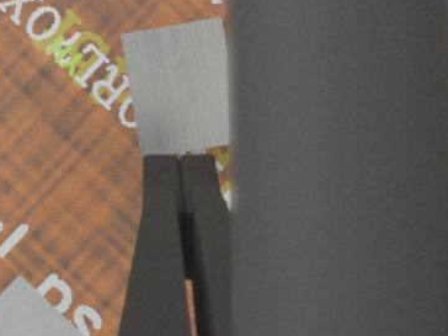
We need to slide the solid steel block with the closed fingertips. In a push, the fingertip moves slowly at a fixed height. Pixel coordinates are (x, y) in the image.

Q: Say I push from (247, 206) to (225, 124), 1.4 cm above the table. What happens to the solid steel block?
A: It slides, and turns counterclockwise by about 10° (seen from above).
